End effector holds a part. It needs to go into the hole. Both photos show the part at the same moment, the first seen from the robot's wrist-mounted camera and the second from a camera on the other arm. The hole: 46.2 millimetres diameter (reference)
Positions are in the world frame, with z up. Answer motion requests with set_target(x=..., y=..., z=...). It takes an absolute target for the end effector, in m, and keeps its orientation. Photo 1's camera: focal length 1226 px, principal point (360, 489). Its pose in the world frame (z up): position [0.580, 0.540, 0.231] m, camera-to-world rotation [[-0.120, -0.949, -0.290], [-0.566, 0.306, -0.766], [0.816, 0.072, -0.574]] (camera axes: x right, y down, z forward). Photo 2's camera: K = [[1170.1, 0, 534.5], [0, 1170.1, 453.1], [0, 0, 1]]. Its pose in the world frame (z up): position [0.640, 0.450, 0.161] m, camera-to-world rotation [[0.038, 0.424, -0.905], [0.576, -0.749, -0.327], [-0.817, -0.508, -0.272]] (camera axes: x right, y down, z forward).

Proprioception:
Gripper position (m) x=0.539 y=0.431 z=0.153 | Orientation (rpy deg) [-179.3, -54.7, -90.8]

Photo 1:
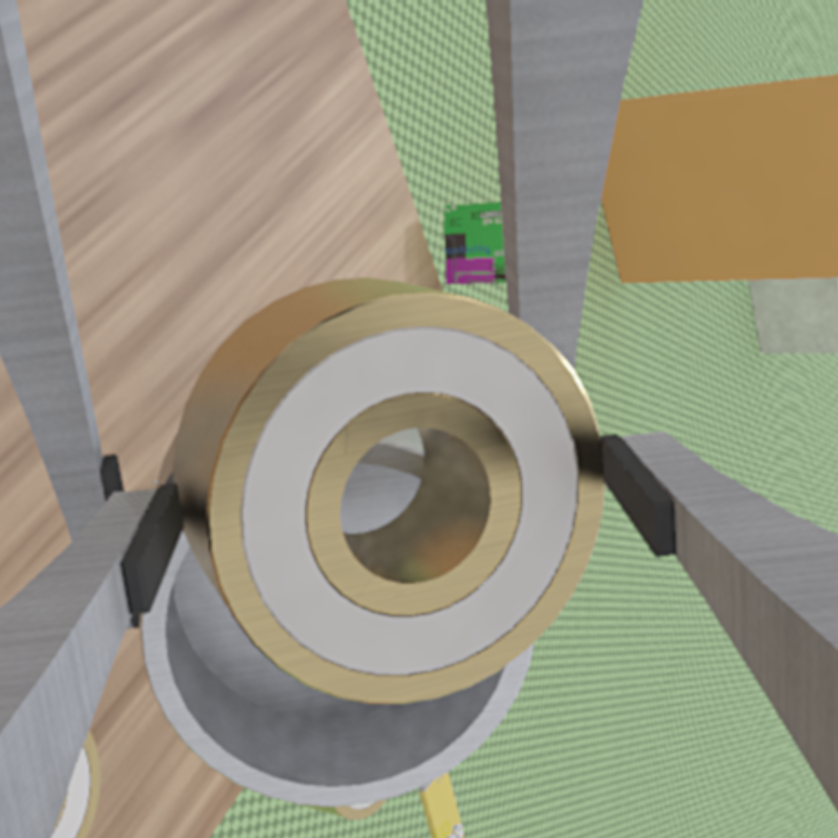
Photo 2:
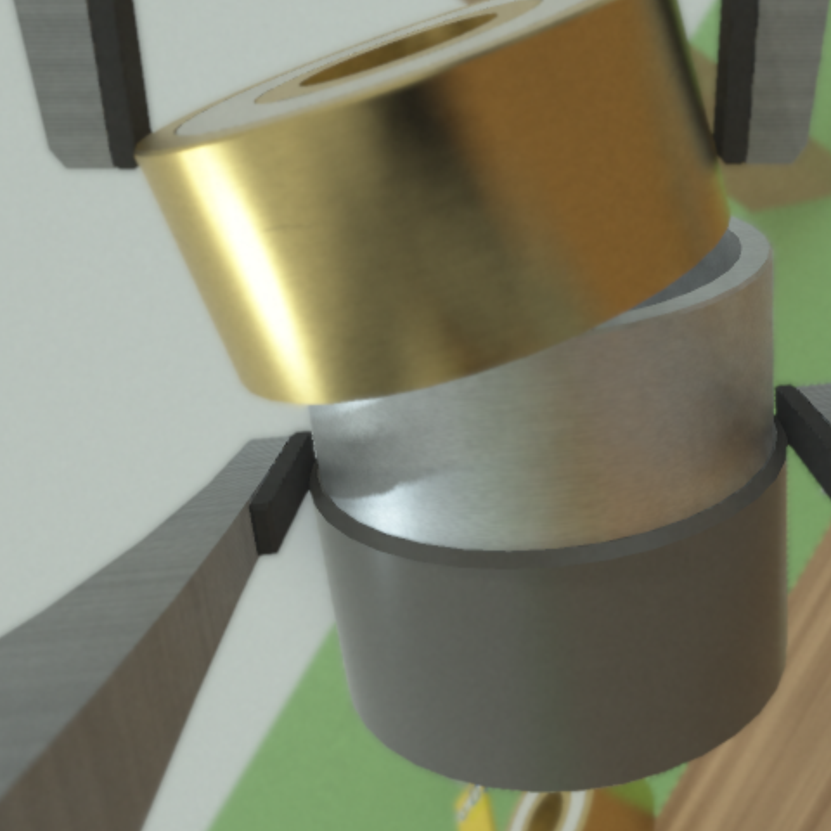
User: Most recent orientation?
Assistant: [-179.3, -54.7, -90.8]
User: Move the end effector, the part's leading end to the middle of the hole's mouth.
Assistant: set_target(x=0.515, y=0.430, z=0.146)
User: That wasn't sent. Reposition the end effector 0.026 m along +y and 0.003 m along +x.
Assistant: set_target(x=0.542, y=0.457, z=0.153)
